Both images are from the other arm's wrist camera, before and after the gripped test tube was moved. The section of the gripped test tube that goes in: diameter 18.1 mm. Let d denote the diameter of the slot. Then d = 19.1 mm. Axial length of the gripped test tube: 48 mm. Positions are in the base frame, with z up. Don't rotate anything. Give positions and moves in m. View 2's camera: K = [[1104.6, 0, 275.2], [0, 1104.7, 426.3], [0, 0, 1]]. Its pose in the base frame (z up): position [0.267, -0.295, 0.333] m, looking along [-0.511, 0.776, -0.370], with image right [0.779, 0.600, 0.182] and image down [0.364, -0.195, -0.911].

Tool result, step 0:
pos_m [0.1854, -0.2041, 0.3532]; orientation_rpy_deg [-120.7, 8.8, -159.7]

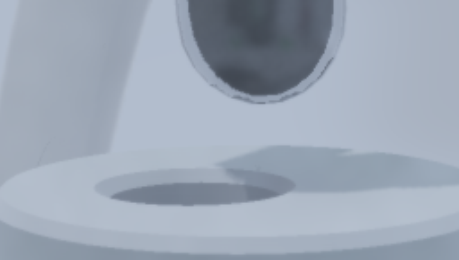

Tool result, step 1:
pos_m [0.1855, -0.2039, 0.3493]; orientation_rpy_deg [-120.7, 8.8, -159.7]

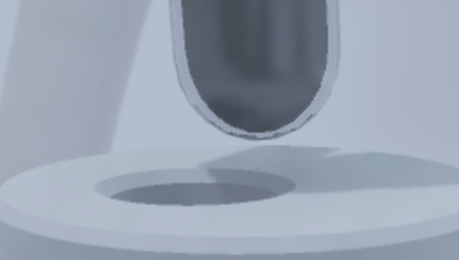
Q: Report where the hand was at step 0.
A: [0.1854, -0.2041, 0.3532]

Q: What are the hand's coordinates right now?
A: [0.1855, -0.2039, 0.3493]

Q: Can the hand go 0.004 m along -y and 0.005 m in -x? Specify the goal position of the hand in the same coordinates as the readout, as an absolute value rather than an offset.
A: [0.1805, -0.2079, 0.3493]
